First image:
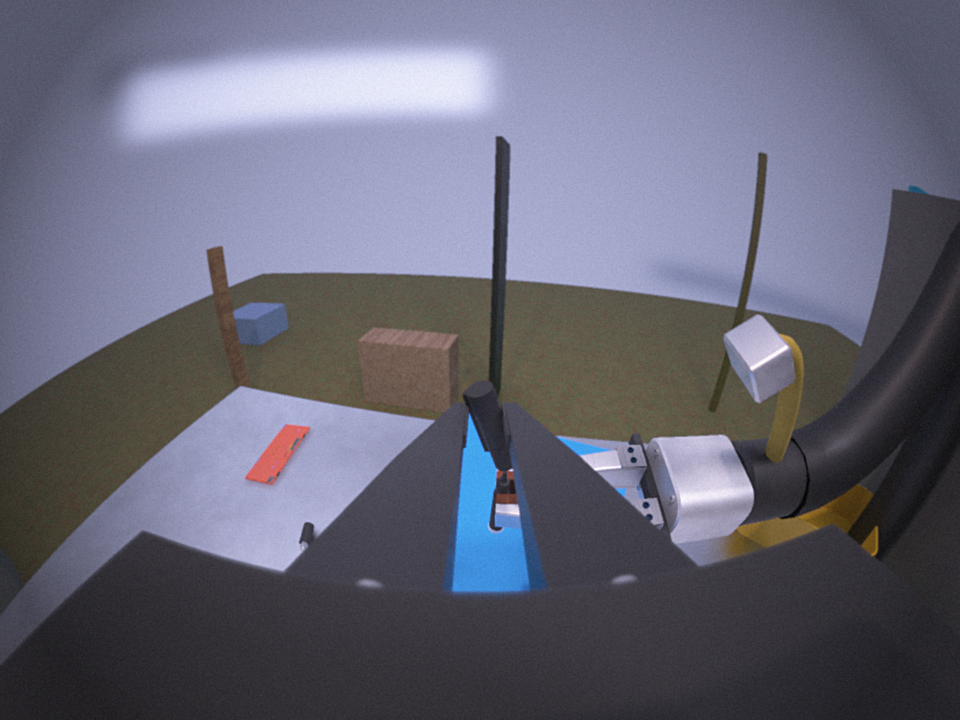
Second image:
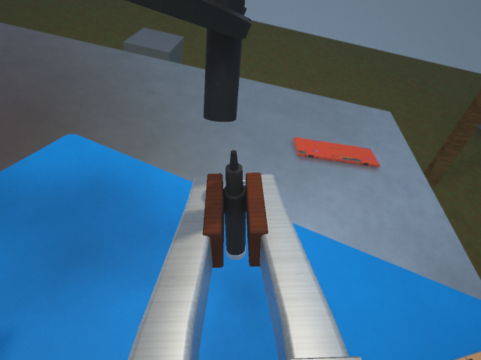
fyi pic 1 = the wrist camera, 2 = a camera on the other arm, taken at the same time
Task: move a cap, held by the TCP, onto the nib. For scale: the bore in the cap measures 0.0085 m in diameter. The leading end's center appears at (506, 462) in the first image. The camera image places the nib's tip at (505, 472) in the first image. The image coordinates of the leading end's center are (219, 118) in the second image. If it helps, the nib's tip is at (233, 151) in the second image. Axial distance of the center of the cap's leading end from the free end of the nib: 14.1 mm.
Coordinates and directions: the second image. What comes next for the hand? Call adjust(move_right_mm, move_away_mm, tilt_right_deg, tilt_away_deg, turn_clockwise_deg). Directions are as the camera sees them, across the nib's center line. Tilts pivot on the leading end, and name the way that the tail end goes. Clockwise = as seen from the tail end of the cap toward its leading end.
adjust(4.6, -0.9, -6, -19, 0)
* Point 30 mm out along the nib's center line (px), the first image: (511, 434)
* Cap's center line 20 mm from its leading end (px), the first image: (495, 434)
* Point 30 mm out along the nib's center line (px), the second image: (231, 76)
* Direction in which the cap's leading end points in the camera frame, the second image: [-0.08, 0.93, 0.37]
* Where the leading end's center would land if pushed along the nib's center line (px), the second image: (221, 150)
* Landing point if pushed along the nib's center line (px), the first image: (503, 479)
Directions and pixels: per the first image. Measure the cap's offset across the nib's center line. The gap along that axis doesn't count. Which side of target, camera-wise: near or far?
Near.
